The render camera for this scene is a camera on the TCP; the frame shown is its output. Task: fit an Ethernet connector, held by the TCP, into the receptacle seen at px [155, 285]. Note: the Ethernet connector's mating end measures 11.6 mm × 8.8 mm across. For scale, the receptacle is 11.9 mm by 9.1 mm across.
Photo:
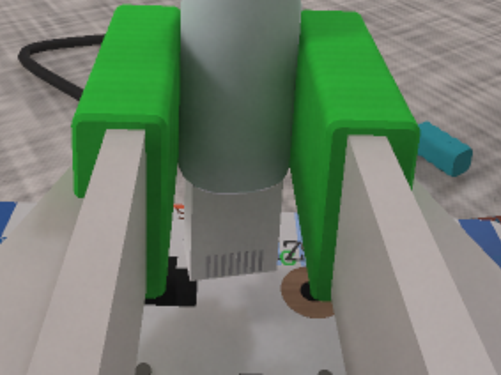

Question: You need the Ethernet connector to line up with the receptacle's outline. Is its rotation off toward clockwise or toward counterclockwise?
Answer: It's off toward counterclockwise.

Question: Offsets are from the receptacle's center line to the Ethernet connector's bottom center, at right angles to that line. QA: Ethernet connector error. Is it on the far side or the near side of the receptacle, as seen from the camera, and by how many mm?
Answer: Near side, 3 mm

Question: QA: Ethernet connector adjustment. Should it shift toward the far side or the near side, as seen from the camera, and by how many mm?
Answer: Far side, 3 mm

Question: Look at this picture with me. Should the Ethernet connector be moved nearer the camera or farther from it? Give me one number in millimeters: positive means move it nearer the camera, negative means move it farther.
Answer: -3 mm

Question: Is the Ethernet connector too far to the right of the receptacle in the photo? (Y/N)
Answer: Y

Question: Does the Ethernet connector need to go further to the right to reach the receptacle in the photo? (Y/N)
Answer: N
